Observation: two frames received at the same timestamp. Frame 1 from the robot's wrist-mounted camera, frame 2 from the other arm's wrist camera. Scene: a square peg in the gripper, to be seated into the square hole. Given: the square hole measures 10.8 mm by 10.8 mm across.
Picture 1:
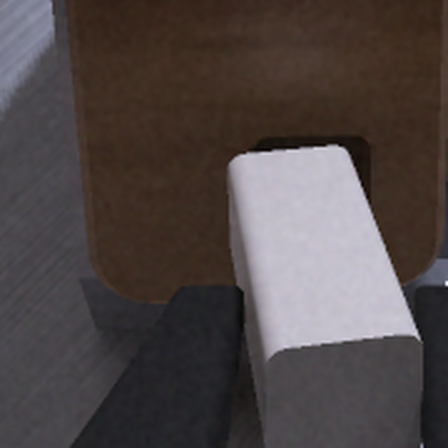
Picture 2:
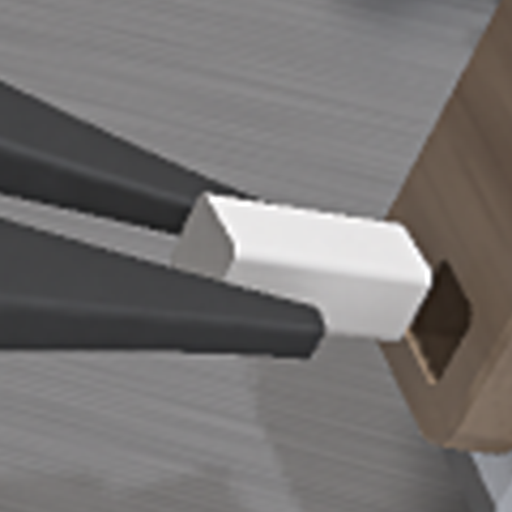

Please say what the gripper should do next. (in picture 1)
Swing the square peg's rear end 6° to the left, pivoting on its tip. Move the square peg 2 mm to the right and 3 mm away from the viewer. Then push it straight in.
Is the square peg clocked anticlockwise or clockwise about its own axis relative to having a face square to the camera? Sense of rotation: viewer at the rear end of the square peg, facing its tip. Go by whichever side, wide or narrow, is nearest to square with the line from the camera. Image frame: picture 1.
Clockwise
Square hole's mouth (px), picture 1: (312, 192)
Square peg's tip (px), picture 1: (290, 204)
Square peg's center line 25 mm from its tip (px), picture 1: (342, 396)
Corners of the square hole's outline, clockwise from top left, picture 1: (250, 142), (372, 136), (371, 240), (254, 247)
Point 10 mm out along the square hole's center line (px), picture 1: (319, 254)
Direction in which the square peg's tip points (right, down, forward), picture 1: [-0.19, -0.35, 0.92]
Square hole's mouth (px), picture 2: (438, 321)
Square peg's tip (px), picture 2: (397, 283)
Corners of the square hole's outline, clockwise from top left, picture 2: (442, 256), (473, 316), (433, 386), (404, 326)
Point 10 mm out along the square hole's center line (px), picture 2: (365, 307)
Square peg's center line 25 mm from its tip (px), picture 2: (211, 257)
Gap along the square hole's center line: 6 mm
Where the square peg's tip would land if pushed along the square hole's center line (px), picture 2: (441, 292)
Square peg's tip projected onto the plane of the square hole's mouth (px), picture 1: (287, 168)
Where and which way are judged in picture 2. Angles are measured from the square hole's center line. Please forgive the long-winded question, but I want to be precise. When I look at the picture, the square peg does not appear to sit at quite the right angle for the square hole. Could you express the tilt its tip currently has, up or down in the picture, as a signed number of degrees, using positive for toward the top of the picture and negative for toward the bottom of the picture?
+3°
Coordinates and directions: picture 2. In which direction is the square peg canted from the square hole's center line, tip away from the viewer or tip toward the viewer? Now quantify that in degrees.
Away, 5°
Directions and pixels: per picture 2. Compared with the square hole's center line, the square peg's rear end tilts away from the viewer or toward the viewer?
Toward
